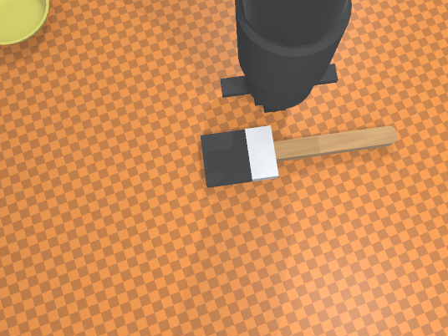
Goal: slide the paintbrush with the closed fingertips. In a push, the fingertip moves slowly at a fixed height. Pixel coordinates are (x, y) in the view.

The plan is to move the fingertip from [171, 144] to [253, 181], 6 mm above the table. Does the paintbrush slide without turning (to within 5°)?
No
